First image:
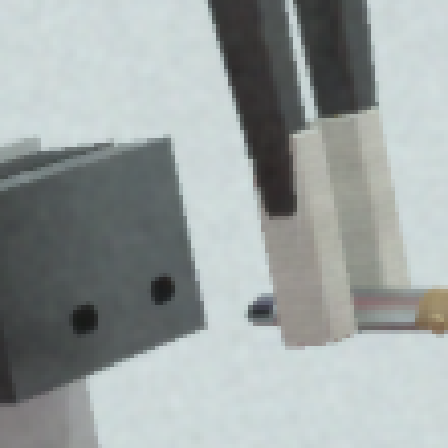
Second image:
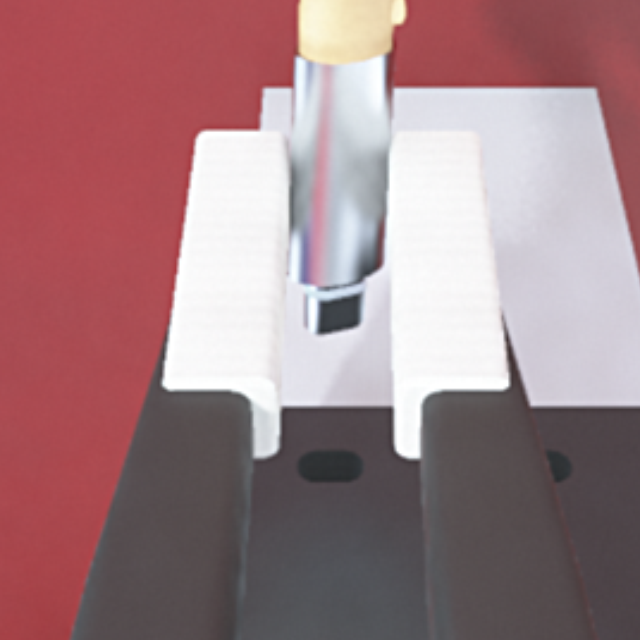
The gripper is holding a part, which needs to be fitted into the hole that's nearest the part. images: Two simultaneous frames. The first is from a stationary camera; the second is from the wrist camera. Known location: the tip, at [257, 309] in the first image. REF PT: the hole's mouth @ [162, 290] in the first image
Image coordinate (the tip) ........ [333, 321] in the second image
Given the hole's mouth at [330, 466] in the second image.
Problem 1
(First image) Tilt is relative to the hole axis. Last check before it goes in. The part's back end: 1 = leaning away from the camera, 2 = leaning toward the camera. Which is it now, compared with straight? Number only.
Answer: 2

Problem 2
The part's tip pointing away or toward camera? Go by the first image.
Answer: away

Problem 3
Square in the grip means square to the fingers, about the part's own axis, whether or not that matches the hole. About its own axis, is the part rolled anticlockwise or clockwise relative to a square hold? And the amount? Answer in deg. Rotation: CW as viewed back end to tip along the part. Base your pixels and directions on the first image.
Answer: Anticlockwise, 21 degrees

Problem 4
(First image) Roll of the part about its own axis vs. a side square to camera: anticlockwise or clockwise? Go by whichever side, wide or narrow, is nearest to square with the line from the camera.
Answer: Anticlockwise

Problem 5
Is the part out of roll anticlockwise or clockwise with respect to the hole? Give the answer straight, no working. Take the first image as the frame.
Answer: Anticlockwise

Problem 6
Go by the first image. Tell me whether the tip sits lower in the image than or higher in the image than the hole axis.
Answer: Lower

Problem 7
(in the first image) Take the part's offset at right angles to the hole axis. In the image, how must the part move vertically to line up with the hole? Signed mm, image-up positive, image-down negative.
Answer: +4.7 mm
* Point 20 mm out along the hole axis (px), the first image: [266, 278]
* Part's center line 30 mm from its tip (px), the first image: [418, 309]
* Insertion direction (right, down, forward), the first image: [-0.80, 0.09, 0.60]
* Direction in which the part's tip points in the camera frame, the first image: [-0.79, 0.01, 0.62]
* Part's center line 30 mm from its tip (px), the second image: [344, 68]
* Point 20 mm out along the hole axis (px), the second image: [328, 337]
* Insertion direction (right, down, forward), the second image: [0.00, 0.76, 0.65]
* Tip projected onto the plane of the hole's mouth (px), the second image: [335, 433]
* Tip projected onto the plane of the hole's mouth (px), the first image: [166, 318]
